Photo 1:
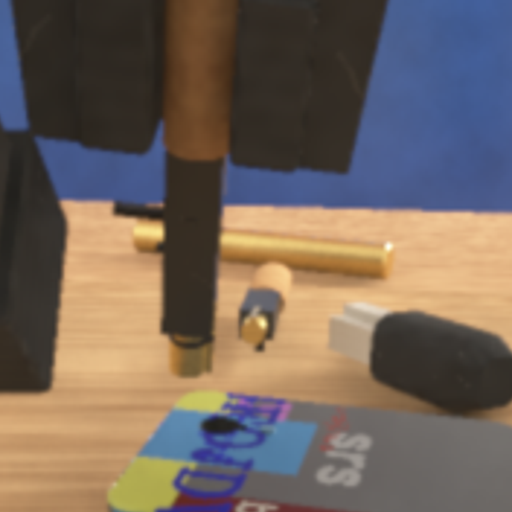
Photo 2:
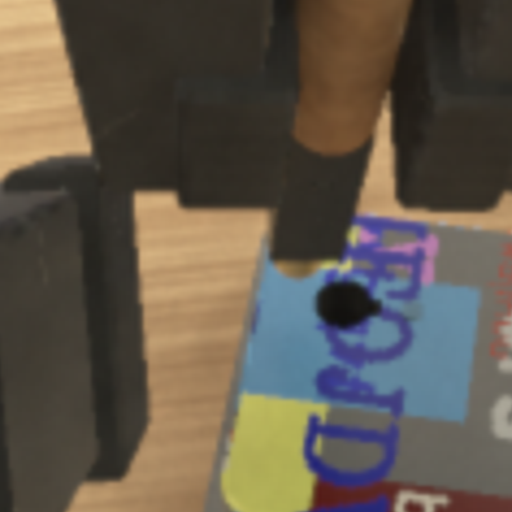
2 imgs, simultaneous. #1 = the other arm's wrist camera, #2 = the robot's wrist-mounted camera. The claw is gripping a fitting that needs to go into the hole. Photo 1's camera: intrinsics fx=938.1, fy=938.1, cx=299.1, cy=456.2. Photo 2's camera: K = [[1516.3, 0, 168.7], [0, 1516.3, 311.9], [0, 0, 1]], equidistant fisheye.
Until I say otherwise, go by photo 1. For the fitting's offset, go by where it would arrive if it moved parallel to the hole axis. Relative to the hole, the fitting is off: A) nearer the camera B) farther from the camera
B

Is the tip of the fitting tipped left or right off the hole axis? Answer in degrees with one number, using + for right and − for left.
-4

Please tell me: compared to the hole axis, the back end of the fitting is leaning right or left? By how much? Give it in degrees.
Right, 4°

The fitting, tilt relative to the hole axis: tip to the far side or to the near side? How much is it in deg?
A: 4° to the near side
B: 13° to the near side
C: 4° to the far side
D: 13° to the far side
D

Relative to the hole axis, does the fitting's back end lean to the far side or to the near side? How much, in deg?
Near side, 13°

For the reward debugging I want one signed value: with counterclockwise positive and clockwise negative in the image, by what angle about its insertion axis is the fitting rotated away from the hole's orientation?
11°

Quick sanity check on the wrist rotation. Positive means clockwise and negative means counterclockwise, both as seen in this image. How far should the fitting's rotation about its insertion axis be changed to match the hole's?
11°
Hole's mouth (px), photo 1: (220, 425)
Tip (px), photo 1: (187, 368)
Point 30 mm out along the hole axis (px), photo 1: (215, 183)
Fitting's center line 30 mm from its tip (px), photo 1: (198, 127)
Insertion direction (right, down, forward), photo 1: [-0.02, 0.88, 0.47]
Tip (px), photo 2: (297, 254)
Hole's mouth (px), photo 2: (343, 303)
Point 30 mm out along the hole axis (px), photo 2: (344, 82)
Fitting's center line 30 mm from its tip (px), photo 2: (332, 83)
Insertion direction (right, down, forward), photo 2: [0.09, 0.53, 0.84]
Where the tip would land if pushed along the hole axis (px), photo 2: (299, 302)
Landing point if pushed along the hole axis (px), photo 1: (189, 423)

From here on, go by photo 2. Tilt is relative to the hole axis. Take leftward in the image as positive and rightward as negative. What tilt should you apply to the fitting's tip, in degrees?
-6°

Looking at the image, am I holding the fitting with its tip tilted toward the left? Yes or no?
Yes
